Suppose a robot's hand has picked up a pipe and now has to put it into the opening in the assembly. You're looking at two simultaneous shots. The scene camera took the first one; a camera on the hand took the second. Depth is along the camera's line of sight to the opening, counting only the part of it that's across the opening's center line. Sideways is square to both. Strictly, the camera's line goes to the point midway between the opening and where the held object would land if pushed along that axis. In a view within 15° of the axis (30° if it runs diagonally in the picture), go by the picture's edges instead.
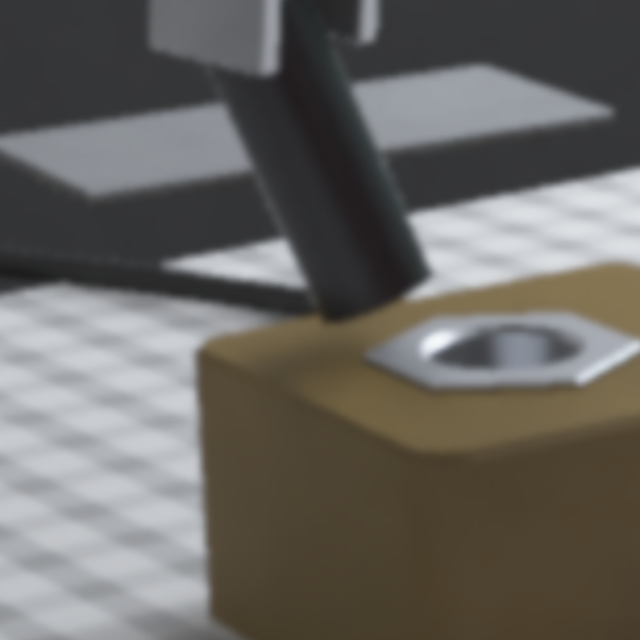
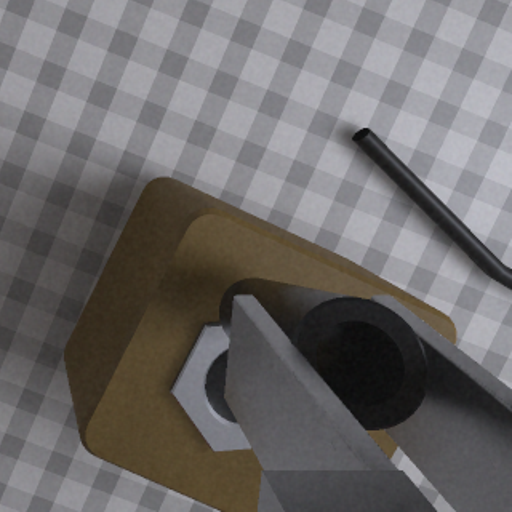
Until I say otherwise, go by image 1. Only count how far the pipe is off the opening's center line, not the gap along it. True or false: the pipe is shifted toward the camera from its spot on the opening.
False
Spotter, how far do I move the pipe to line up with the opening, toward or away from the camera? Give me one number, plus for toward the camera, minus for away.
+10 mm
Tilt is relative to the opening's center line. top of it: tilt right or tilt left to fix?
right
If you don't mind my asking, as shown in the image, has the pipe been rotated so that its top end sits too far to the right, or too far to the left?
Its top end sits 21° too far to the left.
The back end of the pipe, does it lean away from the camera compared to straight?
Yes
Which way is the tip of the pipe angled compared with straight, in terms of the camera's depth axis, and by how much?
Toward the camera, 2°
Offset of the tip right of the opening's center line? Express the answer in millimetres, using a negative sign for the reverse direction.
-16
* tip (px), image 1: (377, 297)
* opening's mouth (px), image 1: (503, 347)
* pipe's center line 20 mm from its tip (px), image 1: (315, 159)
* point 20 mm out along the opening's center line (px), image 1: (498, 196)
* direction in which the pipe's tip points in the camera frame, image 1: [0.40, 0.88, 0.26]
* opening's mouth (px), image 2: (248, 386)
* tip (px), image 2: (257, 315)
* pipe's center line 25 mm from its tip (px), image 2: (291, 331)
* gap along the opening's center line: 5 mm
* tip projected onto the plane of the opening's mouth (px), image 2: (248, 306)
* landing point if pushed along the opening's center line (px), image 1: (379, 330)
